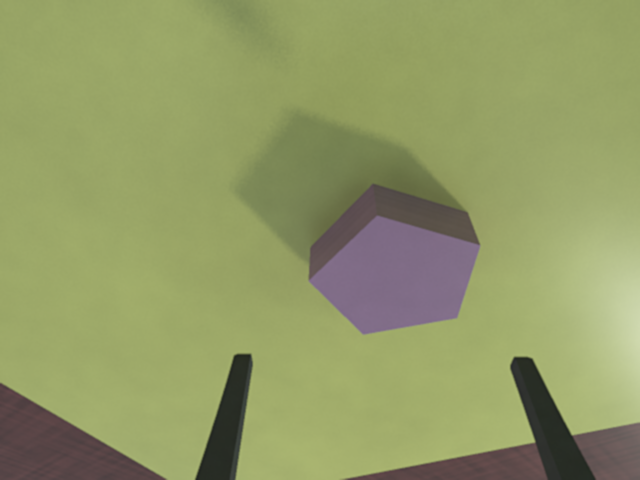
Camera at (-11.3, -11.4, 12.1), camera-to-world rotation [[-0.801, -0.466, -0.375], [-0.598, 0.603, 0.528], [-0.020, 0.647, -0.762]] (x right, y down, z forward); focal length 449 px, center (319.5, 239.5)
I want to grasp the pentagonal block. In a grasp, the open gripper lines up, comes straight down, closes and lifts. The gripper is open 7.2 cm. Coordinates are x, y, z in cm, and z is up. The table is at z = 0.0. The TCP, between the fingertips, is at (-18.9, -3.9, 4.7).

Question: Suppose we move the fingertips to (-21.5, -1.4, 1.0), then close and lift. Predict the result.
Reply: The fingers miss it, and close on air.

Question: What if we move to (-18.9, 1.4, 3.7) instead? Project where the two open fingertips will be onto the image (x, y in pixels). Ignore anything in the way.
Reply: (179, 403) and (381, 406)

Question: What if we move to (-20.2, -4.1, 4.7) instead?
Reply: (296, 370) and (550, 373)
